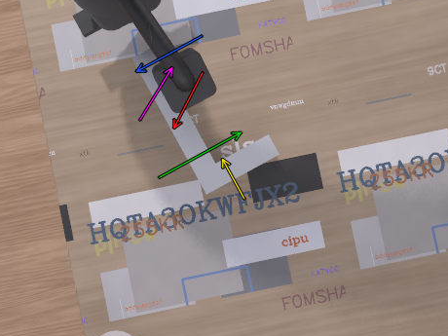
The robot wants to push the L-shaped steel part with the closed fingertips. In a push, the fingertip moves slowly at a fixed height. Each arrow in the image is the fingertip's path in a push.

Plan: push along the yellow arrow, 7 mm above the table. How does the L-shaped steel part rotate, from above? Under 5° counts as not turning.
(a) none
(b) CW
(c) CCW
a
